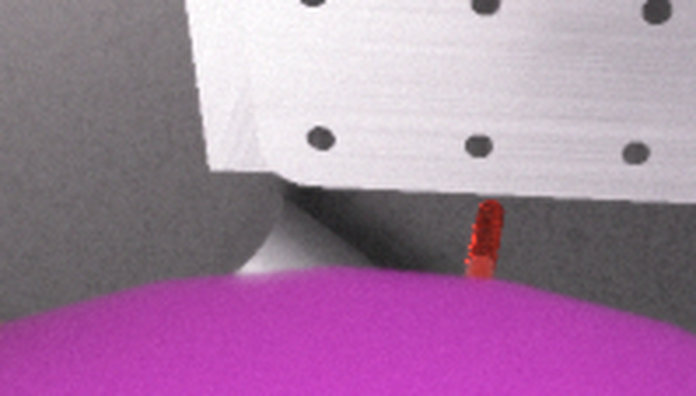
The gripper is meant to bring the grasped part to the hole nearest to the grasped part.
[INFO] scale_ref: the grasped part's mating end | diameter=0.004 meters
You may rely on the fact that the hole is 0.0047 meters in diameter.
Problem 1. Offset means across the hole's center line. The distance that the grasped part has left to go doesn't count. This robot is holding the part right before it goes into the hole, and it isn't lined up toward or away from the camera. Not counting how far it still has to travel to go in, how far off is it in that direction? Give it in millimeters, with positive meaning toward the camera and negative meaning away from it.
+4.5 mm
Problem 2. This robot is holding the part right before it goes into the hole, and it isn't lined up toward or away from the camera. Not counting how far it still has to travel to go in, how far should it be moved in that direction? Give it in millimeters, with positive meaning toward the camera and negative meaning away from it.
-4.5 mm
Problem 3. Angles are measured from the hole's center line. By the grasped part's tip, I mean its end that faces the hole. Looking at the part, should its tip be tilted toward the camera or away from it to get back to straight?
toward
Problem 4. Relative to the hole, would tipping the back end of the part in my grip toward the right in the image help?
Yes
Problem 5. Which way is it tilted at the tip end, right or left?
right
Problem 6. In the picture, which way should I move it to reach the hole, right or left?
left
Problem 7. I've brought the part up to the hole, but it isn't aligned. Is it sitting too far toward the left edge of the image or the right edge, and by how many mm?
The right edge, 2.2 mm
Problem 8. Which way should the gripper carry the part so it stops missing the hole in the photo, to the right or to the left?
It should carry it to the left.
